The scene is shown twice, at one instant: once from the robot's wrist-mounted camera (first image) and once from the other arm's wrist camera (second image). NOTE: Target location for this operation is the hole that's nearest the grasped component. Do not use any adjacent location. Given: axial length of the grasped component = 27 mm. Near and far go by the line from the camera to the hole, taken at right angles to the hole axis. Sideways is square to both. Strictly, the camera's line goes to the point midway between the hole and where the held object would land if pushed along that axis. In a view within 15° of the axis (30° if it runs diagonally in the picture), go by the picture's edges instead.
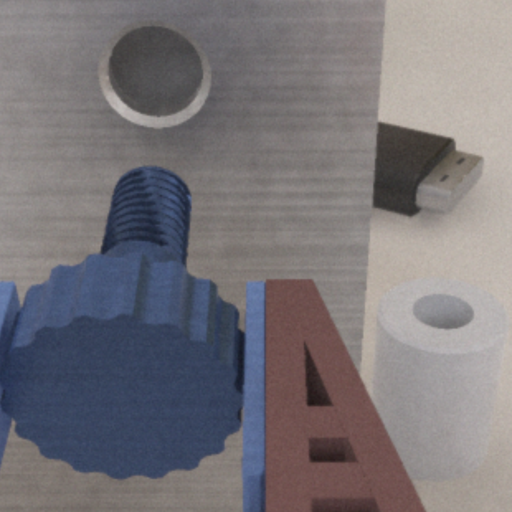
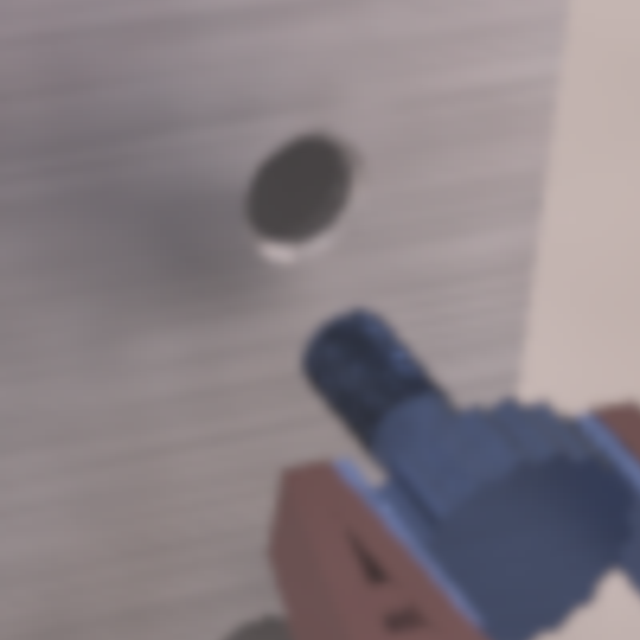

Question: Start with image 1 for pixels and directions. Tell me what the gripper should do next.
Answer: Tilt the grasped component's back end 8° toward the camera, pivoting on its tip. Shift the grasped component 2 mm left and 9 mm toward the camera. Then push it straight in.
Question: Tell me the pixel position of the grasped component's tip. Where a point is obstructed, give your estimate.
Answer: (152, 197)
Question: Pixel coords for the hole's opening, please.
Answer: (154, 75)
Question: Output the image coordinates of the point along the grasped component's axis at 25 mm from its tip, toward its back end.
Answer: (125, 382)
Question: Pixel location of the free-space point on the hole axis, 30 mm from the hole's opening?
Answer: (118, 225)
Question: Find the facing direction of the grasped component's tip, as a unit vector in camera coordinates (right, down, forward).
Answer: [0.00, -0.67, 0.74]
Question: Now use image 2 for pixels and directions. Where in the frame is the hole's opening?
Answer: (305, 197)
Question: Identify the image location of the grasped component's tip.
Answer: (342, 347)
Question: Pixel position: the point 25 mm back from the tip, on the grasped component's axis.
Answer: (504, 540)
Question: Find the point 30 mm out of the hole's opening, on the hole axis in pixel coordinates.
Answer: (507, 369)
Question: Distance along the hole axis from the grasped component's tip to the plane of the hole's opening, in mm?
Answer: 8 mm
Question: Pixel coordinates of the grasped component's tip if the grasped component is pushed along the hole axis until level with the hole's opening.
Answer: (293, 302)
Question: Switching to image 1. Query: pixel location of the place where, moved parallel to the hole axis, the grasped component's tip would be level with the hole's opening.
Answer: (159, 161)
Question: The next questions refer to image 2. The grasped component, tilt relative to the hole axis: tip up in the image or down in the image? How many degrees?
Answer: Up, 6°
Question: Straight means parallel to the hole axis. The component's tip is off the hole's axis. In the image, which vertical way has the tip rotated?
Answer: Up
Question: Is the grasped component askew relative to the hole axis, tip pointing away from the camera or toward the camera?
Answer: Toward
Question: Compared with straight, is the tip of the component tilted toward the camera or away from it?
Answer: The tip is tilted 5° toward the camera.
